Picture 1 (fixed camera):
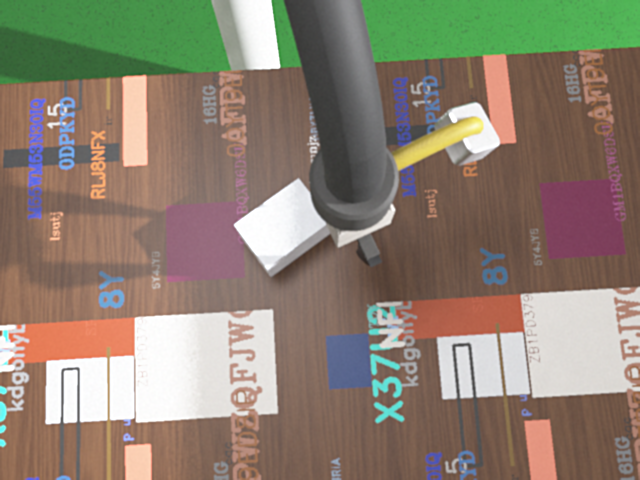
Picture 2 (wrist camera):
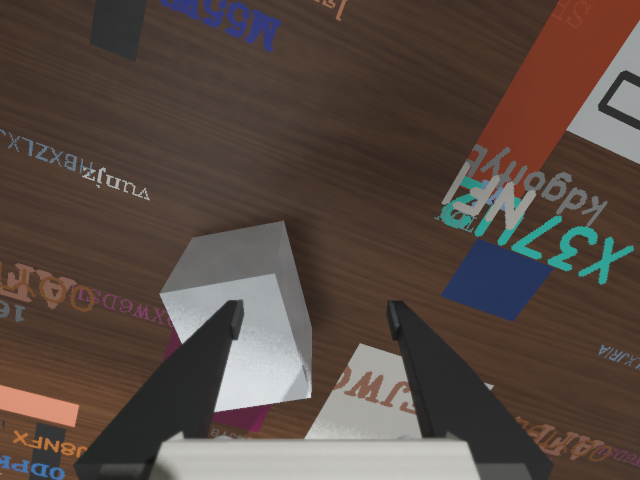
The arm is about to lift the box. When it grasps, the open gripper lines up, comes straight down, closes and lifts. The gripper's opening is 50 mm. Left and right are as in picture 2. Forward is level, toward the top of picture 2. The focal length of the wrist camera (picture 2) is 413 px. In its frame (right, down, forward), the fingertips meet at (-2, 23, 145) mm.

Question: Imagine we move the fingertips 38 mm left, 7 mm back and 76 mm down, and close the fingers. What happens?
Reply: A finger catches its edge, and pushes it aside.
